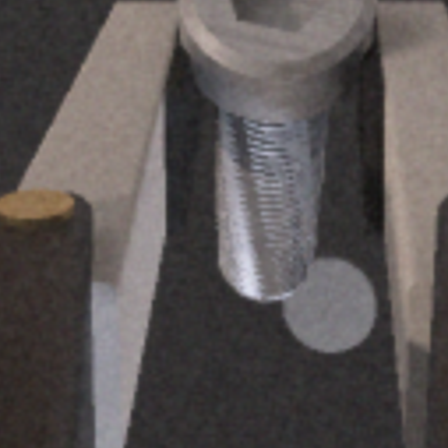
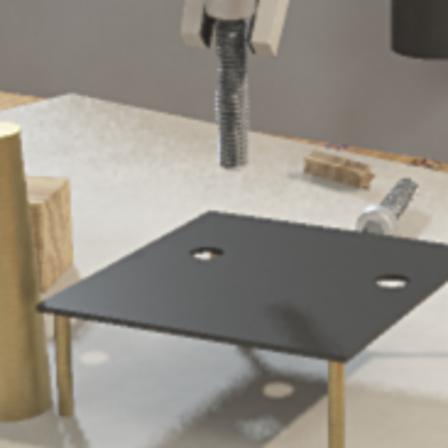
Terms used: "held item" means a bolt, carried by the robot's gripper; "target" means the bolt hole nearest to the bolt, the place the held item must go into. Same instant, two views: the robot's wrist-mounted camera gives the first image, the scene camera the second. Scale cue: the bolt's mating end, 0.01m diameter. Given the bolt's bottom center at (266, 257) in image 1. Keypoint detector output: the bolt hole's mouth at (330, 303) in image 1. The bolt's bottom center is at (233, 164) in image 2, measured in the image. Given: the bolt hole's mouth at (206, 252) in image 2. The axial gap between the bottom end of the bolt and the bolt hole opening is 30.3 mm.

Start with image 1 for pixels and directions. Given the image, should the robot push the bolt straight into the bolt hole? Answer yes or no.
No. Swing the bolt's back end 3° right and 10° down in the image, pivoting on its bottom. Move the bolt 9.4 mm right. Then push it straight in.
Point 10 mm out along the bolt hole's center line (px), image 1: (338, 290)
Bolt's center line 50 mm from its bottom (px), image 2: (231, 17)
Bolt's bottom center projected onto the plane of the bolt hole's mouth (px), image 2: (235, 254)
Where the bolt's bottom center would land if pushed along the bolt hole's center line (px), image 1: (251, 301)
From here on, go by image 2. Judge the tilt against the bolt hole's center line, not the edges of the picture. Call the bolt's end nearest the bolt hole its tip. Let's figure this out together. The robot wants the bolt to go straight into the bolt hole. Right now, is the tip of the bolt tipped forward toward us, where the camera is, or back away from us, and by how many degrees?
Back away from us, 10 degrees.
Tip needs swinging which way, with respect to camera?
Toward the camera.
